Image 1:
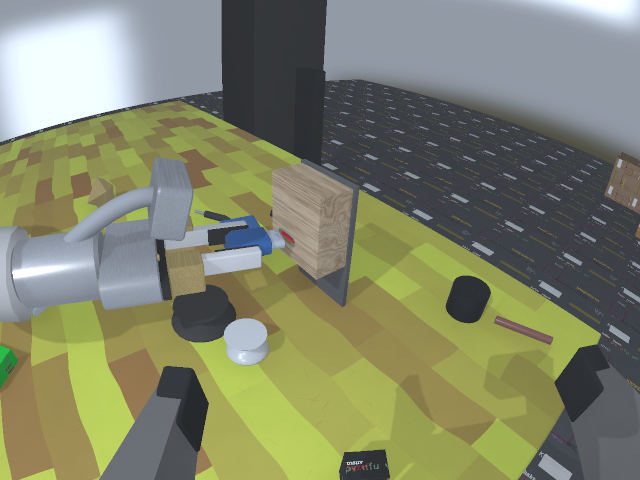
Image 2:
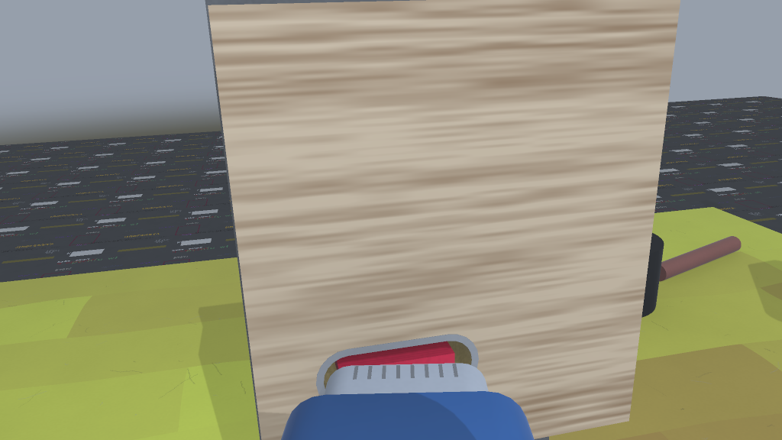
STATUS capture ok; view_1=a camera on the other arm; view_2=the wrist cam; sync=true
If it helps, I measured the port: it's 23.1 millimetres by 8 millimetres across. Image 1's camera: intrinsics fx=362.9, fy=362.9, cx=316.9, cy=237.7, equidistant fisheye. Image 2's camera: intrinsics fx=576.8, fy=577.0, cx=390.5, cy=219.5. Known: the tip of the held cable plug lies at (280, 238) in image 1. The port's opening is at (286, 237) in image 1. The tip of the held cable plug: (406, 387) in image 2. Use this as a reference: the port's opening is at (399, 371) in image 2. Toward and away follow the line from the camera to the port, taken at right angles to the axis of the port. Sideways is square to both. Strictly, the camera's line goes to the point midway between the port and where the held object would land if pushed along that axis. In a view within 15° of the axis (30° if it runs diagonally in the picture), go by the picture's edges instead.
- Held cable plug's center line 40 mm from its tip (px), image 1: (232, 244)
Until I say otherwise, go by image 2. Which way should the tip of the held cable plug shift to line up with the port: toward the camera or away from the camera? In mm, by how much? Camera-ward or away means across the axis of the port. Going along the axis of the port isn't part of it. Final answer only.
Away, 1 mm
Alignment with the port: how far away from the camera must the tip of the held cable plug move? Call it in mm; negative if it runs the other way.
1
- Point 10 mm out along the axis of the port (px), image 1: (276, 241)
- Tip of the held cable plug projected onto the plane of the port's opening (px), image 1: (286, 236)
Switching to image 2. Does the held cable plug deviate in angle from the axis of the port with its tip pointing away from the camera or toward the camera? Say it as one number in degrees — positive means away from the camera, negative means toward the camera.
9
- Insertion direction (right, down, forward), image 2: [-0.23, -0.31, 0.93]
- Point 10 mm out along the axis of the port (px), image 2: (417, 411)
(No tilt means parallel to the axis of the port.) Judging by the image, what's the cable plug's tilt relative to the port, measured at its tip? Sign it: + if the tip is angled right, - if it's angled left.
12°
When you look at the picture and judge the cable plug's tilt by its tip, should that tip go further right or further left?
The tip should go further left.
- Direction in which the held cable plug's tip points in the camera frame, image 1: [0.91, -0.13, 0.40]
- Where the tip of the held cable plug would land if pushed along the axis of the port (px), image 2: (396, 365)
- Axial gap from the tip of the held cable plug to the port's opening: 6 mm
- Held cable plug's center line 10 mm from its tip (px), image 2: (406, 430)
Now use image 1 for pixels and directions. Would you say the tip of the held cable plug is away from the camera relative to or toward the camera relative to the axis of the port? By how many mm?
0 mm
